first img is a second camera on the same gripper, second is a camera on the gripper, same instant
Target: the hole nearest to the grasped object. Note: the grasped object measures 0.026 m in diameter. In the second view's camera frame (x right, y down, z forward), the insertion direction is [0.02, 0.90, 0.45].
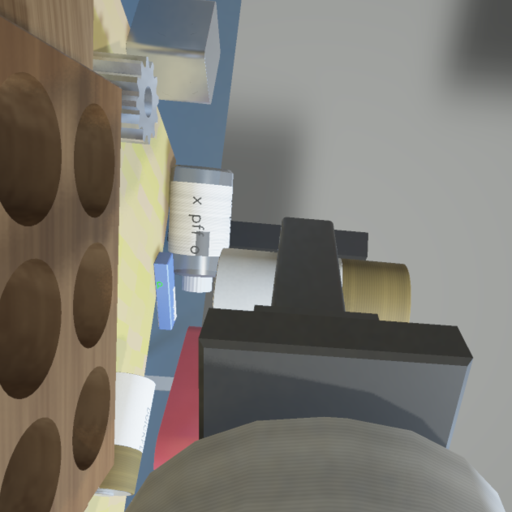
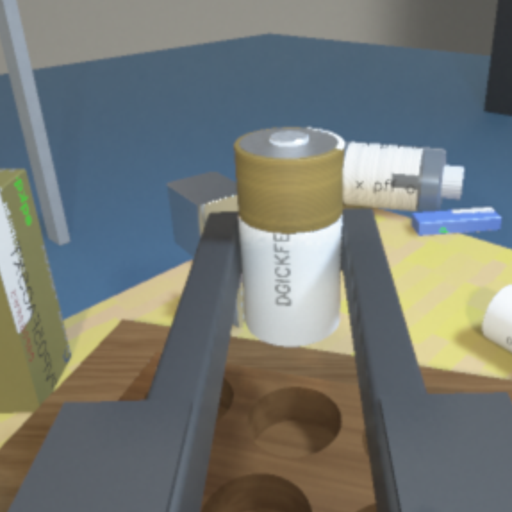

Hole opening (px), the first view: [94, 295]
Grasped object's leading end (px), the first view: [219, 295]
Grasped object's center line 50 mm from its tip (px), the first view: [400, 310]
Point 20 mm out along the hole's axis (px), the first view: [172, 301]
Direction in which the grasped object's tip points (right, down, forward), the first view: [-0.99, -0.09, -0.05]
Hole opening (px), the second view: [294, 419]
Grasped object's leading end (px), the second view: [292, 318]
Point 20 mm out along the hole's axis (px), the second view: [292, 364]
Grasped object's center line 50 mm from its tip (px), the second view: [289, 141]
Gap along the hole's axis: 31.2 mm
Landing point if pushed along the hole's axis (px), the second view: [295, 404]
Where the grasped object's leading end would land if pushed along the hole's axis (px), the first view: [102, 285]
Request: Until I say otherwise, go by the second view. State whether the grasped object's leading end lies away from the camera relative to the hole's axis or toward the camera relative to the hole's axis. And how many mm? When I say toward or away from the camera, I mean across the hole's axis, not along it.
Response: Away, 5.9 mm
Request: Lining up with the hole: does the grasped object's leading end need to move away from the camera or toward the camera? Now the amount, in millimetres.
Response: Toward, 5.9 mm
